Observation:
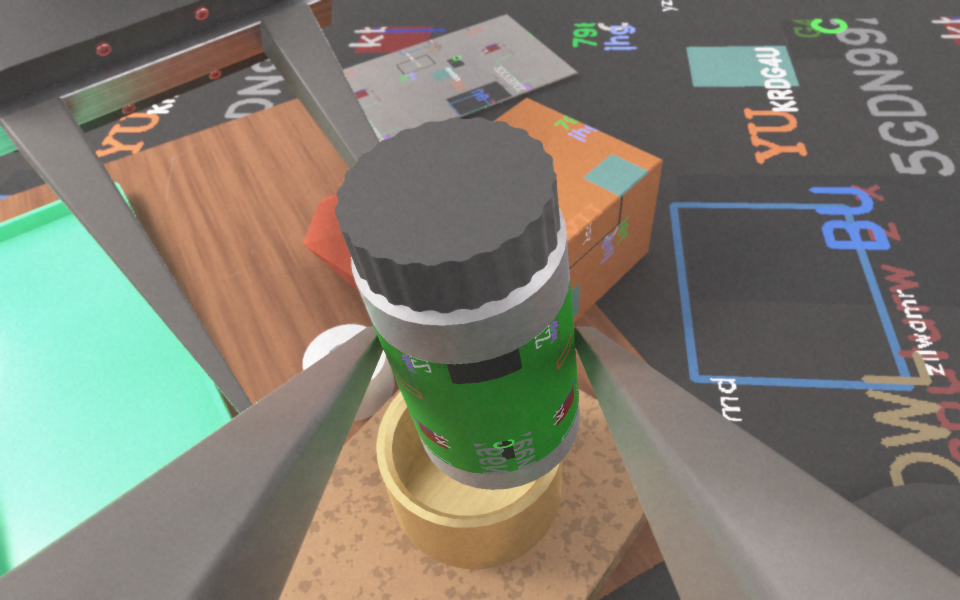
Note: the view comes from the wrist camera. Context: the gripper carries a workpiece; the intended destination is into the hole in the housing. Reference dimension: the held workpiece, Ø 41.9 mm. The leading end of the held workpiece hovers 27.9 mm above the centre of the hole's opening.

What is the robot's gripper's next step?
Tilt the workpiece's top 4° right, pivoting on its bottom. Shift the workpiece 9 mm left and 12 mm away from the camera. Then slide it straight in.
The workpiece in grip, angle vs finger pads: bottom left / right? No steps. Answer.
Right
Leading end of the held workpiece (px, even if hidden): [499, 418]
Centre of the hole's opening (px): [469, 437]
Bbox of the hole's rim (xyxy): [391, 372, 548, 512]
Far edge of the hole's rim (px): [462, 372]
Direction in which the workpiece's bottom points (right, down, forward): [0.15, 0.65, 0.75]
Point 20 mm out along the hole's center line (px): [463, 401]
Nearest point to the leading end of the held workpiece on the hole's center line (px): [461, 385]
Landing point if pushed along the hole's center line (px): [504, 468]
